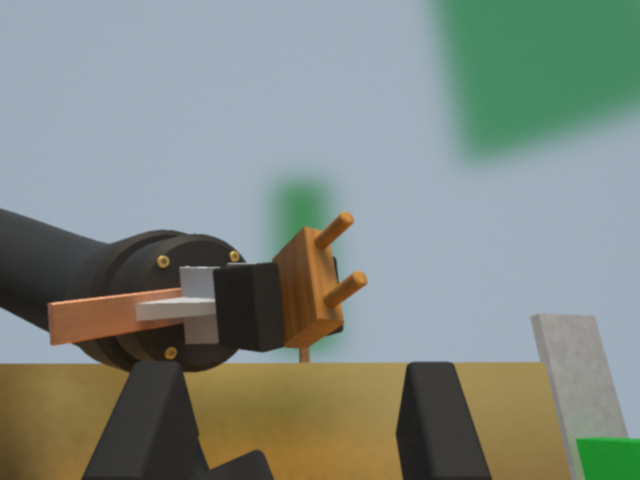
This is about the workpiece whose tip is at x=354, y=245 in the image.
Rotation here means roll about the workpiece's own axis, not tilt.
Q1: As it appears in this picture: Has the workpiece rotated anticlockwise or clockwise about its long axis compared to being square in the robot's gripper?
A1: Clockwise

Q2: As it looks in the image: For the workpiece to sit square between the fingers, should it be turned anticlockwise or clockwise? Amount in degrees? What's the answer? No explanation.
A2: 17° anticlockwise

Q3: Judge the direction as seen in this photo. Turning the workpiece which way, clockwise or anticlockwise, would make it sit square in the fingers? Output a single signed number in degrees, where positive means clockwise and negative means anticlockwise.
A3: -17
